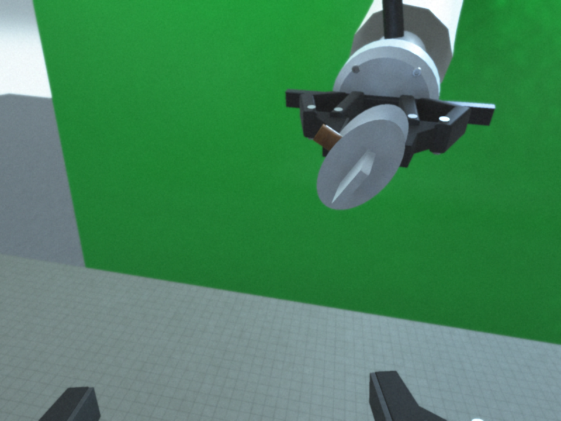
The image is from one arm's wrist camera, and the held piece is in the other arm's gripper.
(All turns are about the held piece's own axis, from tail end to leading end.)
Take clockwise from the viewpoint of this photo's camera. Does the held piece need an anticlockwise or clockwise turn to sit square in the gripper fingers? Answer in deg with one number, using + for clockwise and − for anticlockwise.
-30
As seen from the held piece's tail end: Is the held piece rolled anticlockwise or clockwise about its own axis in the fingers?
anticlockwise
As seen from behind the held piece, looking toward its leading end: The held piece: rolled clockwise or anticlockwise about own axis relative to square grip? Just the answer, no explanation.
anticlockwise
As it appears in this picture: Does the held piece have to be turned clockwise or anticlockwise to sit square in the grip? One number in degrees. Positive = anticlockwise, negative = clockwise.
30
